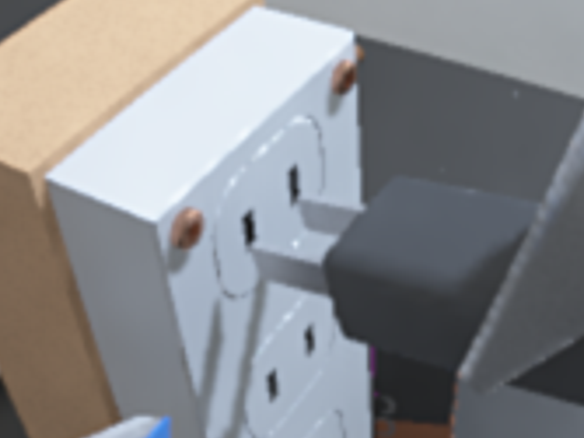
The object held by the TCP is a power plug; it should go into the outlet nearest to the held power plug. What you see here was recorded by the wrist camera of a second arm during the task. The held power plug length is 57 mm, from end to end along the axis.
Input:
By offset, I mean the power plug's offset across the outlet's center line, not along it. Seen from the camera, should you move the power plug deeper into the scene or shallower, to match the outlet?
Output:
Deeper
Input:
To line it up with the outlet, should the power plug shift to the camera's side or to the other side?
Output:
the other side
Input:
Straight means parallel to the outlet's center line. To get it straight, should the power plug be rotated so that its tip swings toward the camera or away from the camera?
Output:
Toward the camera
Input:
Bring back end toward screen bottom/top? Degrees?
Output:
Toward screen bottom, 6°
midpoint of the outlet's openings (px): (272, 207)
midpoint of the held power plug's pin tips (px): (278, 234)
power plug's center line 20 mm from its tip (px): (390, 260)
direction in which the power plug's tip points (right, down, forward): [-0.85, -0.20, 0.49]
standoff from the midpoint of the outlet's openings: 0.45 cm
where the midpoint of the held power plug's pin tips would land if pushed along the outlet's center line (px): (254, 225)
